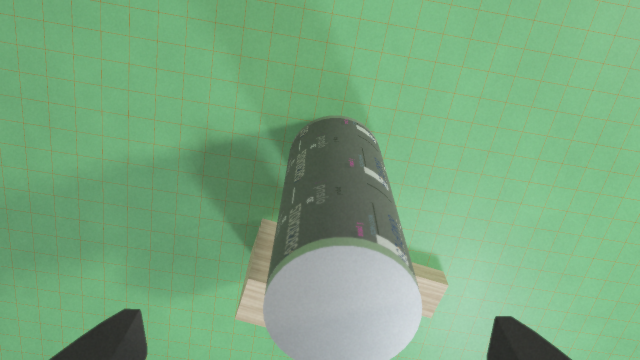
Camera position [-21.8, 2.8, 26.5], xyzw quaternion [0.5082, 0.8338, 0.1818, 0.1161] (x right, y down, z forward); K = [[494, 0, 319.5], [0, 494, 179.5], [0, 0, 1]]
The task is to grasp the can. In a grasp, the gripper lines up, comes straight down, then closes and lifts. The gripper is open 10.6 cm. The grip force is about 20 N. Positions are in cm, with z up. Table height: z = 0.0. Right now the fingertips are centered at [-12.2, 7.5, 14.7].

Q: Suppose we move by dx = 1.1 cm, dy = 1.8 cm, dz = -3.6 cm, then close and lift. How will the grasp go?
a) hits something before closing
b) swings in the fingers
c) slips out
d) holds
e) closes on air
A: d

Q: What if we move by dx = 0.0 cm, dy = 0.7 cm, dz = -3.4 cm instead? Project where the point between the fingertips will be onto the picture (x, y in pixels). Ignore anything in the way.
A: [336, 275]

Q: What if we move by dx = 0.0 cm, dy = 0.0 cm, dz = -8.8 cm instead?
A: [320, 201]

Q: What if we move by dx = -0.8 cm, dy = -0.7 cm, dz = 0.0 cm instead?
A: [309, 306]

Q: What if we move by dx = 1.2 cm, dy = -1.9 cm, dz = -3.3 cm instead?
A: [257, 273]
